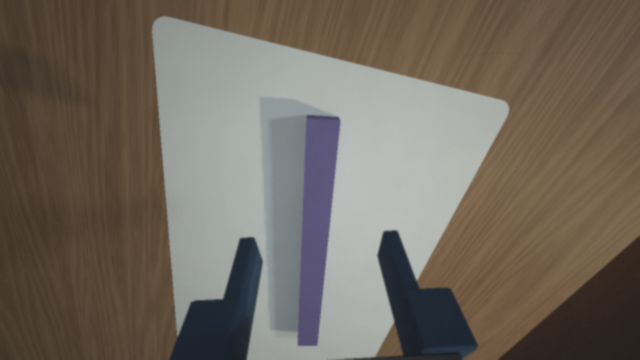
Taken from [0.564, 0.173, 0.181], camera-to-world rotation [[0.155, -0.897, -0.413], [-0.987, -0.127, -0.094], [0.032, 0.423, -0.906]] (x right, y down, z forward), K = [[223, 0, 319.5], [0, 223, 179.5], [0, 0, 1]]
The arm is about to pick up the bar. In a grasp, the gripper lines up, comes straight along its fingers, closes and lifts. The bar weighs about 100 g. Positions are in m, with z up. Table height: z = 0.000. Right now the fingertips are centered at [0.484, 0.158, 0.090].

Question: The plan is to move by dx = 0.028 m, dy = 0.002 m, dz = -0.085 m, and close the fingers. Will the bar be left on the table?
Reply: No

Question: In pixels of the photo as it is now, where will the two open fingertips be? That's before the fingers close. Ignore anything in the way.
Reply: [280, 149] and [357, 146]

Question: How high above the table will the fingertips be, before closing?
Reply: 0.005 m

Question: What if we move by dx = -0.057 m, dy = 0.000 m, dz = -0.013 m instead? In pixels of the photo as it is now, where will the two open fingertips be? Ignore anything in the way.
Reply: [260, 299] and [352, 294]

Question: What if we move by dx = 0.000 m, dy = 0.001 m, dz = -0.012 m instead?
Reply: [262, 233] and [371, 228]
